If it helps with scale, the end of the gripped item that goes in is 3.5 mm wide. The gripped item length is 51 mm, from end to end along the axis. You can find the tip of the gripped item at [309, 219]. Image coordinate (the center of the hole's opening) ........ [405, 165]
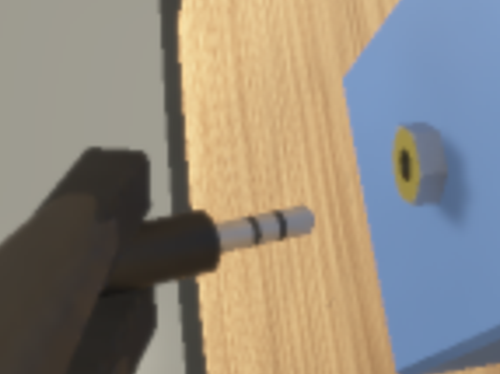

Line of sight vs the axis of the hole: 70°
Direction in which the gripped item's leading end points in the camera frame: [0.74, -0.14, 0.66]
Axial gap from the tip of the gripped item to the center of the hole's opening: 11.4 mm
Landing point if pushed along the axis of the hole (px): [400, 208]
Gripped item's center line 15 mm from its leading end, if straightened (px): [183, 232]

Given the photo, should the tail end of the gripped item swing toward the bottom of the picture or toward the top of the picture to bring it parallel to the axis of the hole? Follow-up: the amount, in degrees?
Up, 5°

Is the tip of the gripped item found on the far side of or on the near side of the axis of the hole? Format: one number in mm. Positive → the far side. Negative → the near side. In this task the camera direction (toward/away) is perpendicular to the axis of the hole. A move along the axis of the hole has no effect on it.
3.6

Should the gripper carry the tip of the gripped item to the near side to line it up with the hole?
Yes

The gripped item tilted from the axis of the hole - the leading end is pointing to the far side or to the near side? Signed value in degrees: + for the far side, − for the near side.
18
